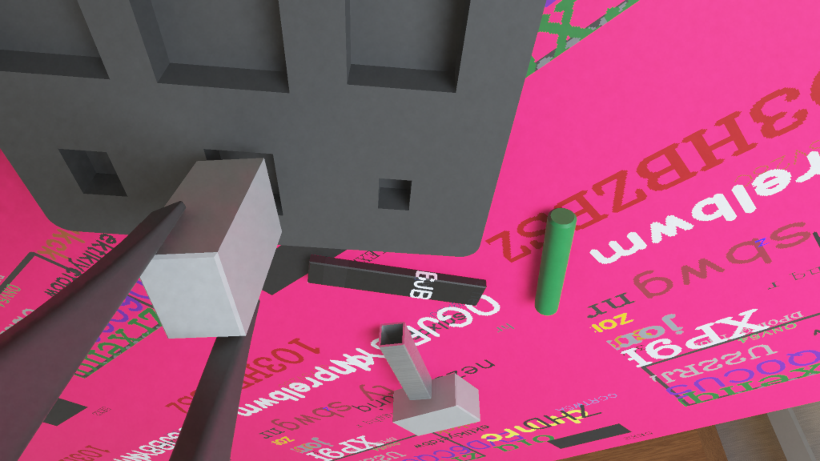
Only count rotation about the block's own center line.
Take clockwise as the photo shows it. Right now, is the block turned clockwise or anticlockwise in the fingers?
Clockwise
